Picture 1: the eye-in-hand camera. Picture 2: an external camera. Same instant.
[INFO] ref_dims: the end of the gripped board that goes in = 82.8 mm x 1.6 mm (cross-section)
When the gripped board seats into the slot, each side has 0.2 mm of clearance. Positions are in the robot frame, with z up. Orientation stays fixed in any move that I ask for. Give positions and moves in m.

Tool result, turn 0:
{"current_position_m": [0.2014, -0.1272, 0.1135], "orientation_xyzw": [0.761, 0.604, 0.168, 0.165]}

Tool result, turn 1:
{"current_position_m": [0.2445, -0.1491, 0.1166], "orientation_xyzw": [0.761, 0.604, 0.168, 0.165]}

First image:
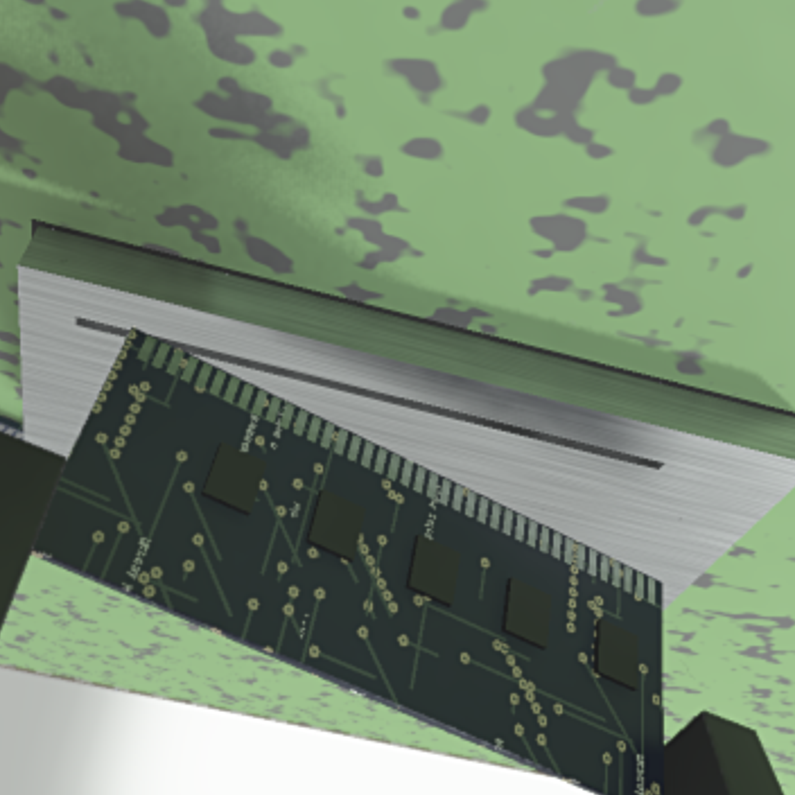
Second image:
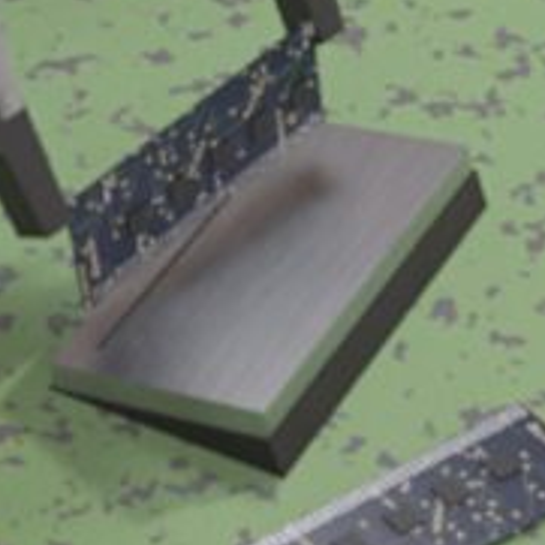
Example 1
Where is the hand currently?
[0.2445, -0.1491, 0.1166]
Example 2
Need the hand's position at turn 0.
[0.2014, -0.1272, 0.1135]
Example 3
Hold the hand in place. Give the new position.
[0.2445, -0.1491, 0.1166]
